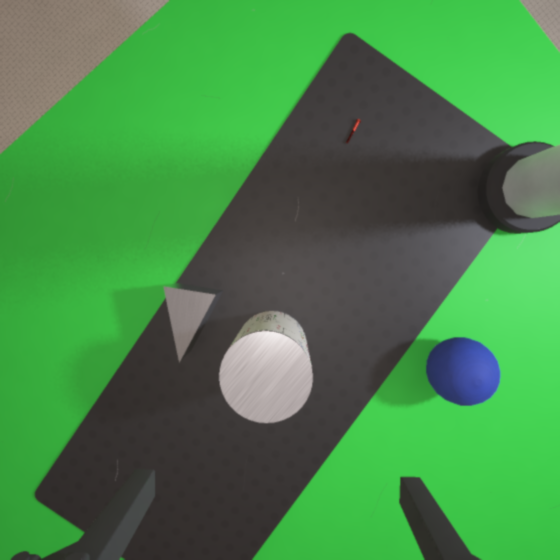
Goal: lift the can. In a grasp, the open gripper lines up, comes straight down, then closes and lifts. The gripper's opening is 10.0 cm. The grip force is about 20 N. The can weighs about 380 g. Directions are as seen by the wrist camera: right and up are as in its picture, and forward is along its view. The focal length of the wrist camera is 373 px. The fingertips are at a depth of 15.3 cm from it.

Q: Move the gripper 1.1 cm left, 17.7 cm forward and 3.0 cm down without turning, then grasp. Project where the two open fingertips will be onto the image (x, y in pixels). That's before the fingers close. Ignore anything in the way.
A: [209, 408] and [322, 411]

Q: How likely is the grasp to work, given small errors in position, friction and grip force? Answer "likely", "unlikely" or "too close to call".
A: unlikely
